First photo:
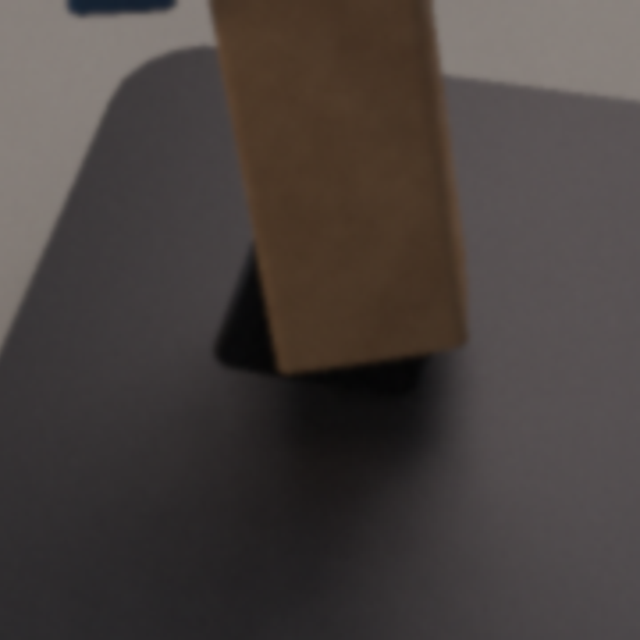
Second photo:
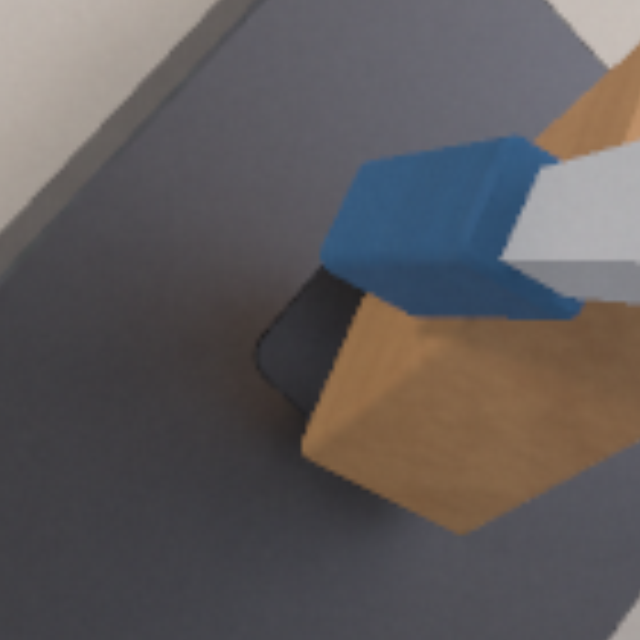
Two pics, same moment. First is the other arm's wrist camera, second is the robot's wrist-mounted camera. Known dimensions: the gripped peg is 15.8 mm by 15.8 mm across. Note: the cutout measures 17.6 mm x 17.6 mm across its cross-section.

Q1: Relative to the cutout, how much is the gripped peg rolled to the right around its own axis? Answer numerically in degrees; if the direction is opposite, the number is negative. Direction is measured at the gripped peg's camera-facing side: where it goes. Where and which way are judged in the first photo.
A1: 13
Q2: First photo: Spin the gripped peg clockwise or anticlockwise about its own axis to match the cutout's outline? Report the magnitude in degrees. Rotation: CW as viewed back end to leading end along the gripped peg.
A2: 13° clockwise
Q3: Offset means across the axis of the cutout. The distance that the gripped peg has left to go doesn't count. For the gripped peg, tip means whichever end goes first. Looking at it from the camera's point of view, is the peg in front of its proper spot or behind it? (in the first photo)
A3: front
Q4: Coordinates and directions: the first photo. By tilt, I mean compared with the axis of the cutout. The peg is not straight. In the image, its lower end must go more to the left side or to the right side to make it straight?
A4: left
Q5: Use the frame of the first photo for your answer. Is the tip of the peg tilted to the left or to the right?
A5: The tip is tilted to the right.
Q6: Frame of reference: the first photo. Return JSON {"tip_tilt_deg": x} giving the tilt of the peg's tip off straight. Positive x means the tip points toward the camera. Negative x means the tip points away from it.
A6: {"tip_tilt_deg": 15}
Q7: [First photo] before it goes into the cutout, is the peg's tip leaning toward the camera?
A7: yes
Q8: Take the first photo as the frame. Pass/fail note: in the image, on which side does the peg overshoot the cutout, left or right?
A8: Right
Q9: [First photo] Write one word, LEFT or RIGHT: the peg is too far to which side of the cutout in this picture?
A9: RIGHT
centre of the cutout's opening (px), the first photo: (336, 307)
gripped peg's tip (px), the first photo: (374, 312)
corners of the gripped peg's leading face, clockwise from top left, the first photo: (287, 281), (466, 253), (468, 346), (278, 374)
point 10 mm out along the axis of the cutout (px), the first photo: (338, 218)
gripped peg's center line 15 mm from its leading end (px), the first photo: (347, 149)
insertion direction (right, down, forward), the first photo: [0.07, 0.54, 0.84]
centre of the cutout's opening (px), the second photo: (391, 348)
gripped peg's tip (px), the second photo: (417, 412)
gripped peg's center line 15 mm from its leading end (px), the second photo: (491, 358)
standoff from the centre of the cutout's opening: 3 mm
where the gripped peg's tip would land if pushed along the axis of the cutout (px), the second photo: (399, 411)
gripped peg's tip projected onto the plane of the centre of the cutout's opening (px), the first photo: (372, 341)
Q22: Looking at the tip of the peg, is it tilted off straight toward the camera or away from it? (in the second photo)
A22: Away
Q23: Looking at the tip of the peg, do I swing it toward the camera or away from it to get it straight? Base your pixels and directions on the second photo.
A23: Toward
